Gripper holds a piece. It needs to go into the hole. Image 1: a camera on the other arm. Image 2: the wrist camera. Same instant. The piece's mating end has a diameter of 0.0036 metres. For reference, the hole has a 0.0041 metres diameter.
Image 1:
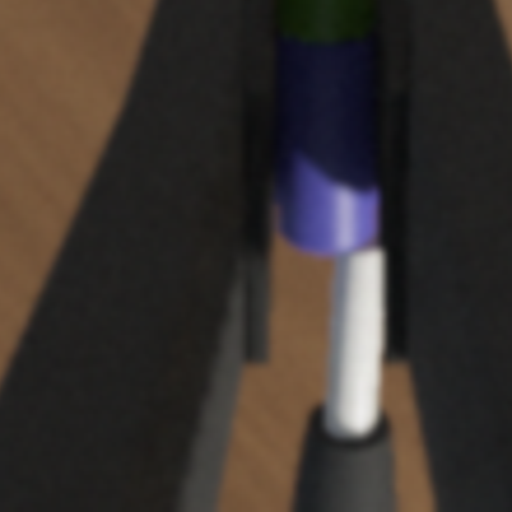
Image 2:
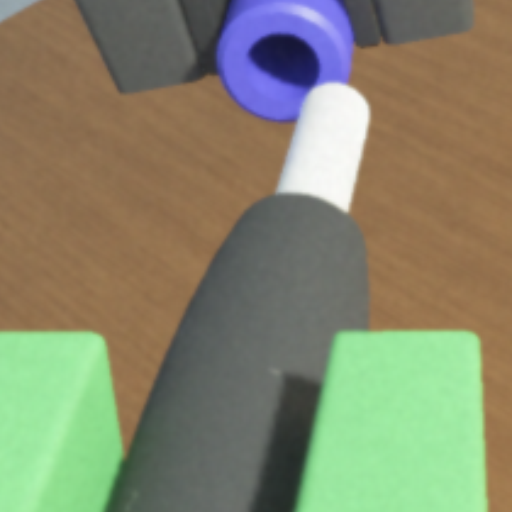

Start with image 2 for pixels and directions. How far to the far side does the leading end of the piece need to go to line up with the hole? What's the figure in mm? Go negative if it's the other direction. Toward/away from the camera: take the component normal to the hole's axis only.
-1

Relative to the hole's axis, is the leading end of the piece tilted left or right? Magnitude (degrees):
right, 3 degrees

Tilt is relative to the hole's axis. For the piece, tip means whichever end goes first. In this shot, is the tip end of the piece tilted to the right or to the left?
It's tilted to the right.

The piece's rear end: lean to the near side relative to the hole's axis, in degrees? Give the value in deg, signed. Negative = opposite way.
-1

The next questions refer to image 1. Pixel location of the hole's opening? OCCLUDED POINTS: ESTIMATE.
(325, 229)

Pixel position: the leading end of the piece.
(360, 241)

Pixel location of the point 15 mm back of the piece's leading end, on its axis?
(348, 430)

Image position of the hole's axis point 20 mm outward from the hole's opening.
(325, 483)

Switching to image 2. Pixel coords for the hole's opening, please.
(282, 66)

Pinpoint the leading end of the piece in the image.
(335, 112)

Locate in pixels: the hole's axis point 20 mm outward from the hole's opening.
(243, 255)

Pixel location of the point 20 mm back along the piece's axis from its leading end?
(281, 315)

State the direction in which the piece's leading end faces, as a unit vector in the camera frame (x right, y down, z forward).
[0.03, -0.49, 0.87]

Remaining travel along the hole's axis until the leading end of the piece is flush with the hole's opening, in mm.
2 mm

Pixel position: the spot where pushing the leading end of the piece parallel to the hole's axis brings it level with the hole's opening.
(337, 94)

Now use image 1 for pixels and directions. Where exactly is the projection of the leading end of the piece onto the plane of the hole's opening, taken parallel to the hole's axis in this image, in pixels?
(360, 212)

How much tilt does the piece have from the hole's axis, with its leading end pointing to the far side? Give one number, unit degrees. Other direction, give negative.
0
